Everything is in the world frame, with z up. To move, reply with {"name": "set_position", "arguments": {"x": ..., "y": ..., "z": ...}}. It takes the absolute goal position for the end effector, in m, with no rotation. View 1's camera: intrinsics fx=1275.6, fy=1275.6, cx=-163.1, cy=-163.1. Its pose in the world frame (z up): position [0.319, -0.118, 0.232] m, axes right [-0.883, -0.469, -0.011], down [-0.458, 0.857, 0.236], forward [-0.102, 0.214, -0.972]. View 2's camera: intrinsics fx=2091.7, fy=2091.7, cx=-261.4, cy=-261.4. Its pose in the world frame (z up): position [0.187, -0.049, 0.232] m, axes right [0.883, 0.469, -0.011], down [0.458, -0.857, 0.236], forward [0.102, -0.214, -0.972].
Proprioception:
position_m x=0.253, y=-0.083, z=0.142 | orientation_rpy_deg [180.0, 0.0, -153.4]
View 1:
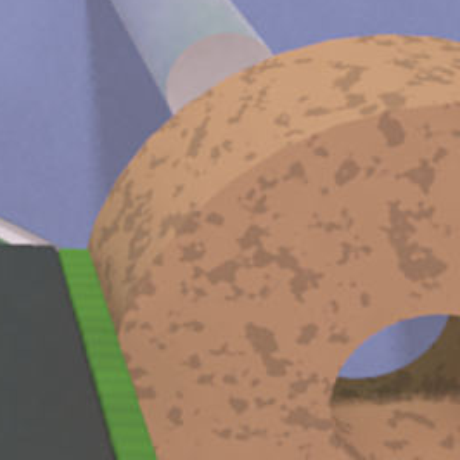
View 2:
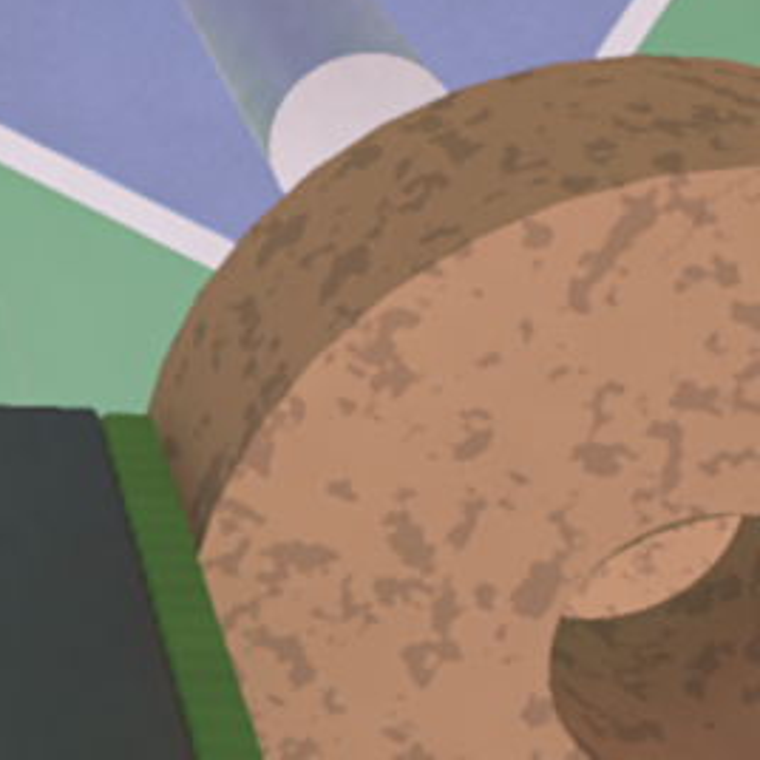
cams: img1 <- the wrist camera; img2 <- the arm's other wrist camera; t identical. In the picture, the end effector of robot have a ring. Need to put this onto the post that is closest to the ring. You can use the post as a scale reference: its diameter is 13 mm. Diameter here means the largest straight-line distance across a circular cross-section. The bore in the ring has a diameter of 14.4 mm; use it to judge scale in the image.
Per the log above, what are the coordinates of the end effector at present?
x=0.253, y=-0.083, z=0.142

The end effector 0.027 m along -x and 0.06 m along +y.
{"name": "set_position", "arguments": {"x": 0.226, "y": -0.023, "z": 0.142}}

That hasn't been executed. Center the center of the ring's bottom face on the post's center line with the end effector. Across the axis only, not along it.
{"name": "set_position", "arguments": {"x": 0.253, "y": -0.083, "z": 0.142}}
